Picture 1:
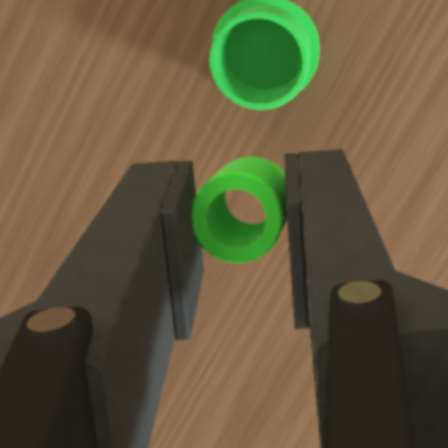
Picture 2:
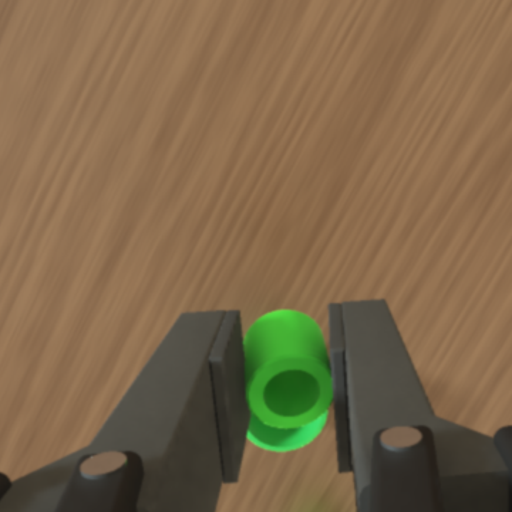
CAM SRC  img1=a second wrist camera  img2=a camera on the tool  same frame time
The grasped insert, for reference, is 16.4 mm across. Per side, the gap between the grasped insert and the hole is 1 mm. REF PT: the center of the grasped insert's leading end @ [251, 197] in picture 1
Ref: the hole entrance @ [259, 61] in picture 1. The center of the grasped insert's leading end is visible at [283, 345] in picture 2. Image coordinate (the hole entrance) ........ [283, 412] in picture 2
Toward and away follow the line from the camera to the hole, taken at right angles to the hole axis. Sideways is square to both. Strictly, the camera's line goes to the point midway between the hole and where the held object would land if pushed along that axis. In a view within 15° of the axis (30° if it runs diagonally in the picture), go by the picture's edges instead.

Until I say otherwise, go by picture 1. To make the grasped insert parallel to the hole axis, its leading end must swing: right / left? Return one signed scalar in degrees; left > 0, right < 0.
6
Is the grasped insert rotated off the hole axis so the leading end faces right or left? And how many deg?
Right, 6°
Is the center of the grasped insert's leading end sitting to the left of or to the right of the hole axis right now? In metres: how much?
Right, 0.0085 m
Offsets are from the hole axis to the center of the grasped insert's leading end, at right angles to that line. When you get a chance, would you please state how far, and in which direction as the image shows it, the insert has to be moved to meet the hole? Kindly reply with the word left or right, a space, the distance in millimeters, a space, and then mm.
left 8.5 mm
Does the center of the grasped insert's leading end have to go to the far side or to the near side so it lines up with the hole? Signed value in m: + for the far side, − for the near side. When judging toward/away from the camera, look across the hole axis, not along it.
-0.0228
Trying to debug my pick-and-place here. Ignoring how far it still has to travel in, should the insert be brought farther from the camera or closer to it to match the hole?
Closer
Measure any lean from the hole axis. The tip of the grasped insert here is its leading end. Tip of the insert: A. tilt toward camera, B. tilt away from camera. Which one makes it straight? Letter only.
A
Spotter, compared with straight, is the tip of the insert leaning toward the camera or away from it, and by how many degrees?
Away from the camera, 7°
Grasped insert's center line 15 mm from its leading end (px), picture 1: [238, 215]
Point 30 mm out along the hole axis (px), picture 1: [242, 91]
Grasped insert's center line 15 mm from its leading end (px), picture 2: [290, 386]
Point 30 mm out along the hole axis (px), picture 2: [287, 485]
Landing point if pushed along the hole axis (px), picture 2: [281, 316]
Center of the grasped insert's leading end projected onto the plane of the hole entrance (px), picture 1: [259, 170]
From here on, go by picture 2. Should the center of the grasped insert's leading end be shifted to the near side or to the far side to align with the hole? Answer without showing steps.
Far side
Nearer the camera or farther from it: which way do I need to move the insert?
Farther from it.
